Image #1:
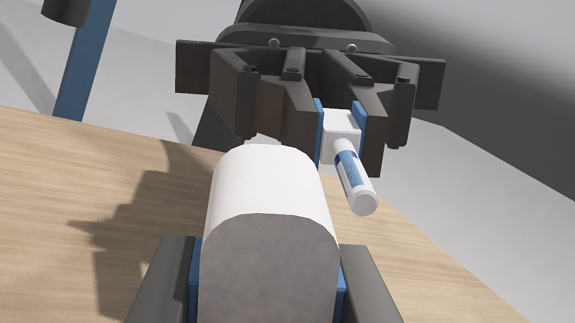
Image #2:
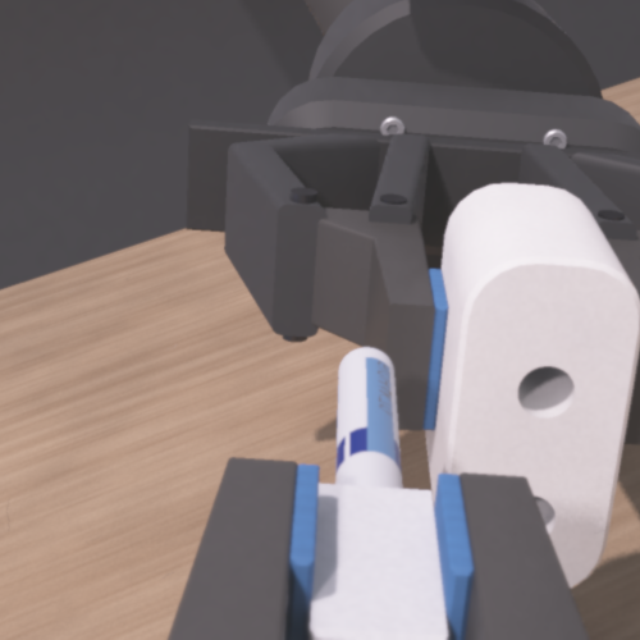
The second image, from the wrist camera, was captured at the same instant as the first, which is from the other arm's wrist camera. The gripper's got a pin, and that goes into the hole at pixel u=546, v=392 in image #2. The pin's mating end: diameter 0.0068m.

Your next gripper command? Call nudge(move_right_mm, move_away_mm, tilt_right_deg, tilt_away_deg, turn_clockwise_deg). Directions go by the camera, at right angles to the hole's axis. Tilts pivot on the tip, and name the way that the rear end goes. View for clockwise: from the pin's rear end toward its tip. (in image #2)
nudge(21.8, 9.4, 0, 0, 0)

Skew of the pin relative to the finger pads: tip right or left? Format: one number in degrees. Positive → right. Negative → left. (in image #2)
0
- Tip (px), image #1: [364, 204]
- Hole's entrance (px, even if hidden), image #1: [261, 220]
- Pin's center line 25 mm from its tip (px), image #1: [347, 164]
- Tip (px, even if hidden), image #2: [366, 370]
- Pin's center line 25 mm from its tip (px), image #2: [368, 469]
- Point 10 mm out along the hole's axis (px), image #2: [557, 427]
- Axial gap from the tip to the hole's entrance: 4 mm
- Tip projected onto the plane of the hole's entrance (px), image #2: [365, 356]
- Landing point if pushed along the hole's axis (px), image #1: [367, 212]
